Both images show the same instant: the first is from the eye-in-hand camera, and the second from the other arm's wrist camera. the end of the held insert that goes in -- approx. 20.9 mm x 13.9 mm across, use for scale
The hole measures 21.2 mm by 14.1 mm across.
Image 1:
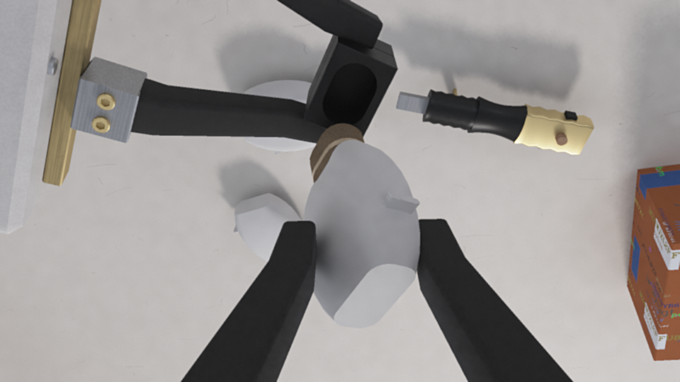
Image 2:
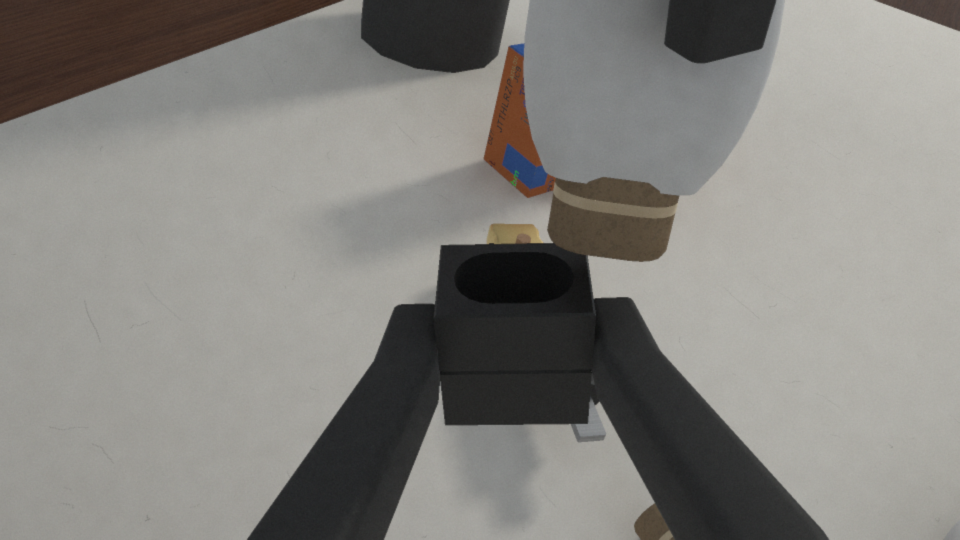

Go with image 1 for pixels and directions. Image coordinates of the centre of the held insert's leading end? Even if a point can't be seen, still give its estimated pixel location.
(335, 148)
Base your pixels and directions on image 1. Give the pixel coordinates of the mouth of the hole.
(349, 95)
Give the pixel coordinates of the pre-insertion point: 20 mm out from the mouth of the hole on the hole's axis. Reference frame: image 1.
(349, 119)
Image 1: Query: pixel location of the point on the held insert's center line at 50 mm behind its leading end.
(366, 271)
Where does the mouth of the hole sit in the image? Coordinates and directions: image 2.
(513, 276)
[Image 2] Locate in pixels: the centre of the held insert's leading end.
(605, 243)
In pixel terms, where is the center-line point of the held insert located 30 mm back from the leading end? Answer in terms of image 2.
(640, 70)
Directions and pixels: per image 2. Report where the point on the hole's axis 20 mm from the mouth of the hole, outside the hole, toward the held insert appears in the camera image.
(512, 181)
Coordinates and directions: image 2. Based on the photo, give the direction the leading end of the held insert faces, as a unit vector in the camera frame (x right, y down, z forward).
[-0.12, 0.90, 0.41]
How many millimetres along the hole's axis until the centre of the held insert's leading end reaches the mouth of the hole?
5 mm
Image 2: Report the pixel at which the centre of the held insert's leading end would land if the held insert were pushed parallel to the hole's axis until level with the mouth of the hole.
(603, 266)
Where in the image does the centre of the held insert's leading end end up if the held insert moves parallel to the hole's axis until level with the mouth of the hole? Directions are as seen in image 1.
(335, 141)
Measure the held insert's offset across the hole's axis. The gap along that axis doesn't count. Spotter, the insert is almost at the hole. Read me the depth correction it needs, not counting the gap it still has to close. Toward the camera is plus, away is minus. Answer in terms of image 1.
+16 mm
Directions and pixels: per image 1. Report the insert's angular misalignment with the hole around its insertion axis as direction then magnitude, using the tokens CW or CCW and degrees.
CW 2.4
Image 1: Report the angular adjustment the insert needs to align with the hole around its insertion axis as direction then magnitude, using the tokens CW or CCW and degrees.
CCW 2.4
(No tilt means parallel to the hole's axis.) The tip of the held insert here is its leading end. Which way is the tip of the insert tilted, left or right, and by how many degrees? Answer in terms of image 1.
Left, 10.1 degrees
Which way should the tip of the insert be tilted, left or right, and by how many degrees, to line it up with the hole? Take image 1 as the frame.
Right, 10.1 degrees
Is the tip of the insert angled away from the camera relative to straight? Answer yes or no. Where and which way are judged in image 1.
no
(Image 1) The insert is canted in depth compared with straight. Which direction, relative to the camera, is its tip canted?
Toward the camera
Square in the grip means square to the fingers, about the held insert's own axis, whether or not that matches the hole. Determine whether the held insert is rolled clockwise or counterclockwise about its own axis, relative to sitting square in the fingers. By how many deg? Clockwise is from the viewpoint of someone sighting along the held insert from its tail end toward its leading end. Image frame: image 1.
clockwise, 29.0°
